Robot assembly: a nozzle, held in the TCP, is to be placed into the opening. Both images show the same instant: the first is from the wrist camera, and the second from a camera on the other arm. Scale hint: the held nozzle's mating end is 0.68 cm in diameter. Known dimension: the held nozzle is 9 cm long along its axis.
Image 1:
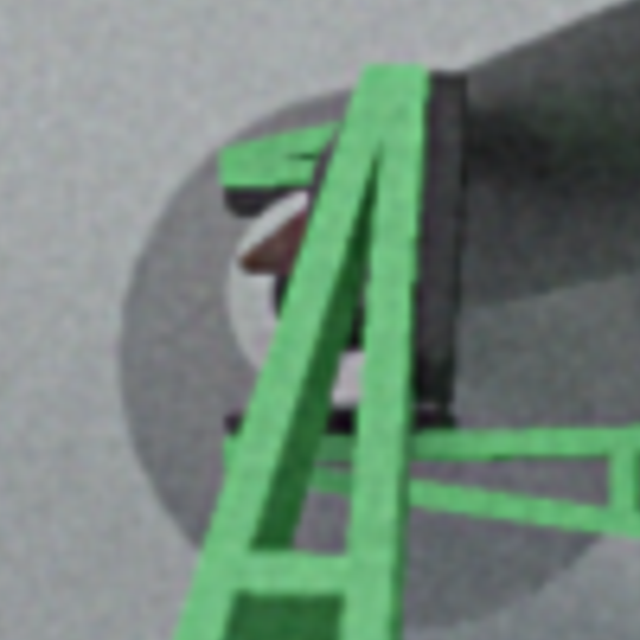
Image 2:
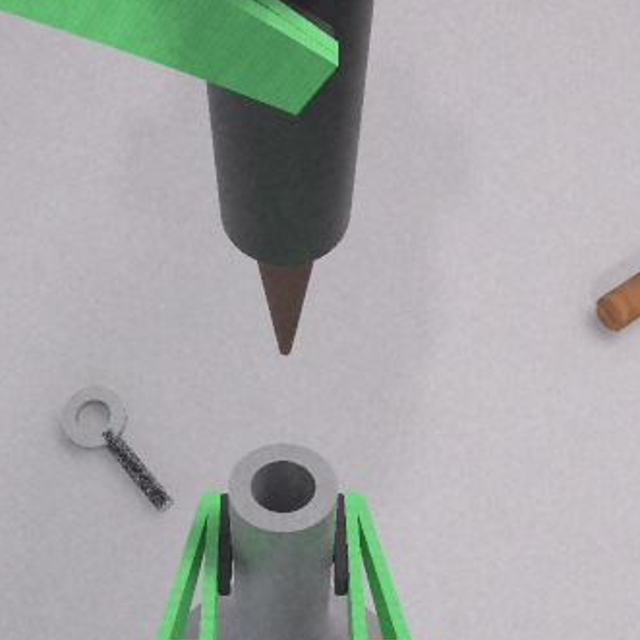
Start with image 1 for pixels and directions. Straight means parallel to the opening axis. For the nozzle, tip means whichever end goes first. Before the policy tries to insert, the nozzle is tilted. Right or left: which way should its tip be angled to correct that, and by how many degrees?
Right, 21 degrees
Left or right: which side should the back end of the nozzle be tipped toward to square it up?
Left
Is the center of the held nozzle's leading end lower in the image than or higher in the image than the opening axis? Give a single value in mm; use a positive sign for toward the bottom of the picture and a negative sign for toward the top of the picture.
0
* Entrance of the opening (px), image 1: (334, 293)
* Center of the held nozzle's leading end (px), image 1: (249, 262)
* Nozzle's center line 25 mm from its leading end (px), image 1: (378, 220)
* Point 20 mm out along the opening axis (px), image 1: (309, 265)
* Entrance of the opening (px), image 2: (283, 486)
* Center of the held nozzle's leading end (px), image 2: (285, 350)
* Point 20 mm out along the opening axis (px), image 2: (284, 378)
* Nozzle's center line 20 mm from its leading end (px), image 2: (285, 267)
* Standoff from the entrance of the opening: 21 mm
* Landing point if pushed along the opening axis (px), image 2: (284, 464)
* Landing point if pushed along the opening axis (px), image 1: (281, 292)
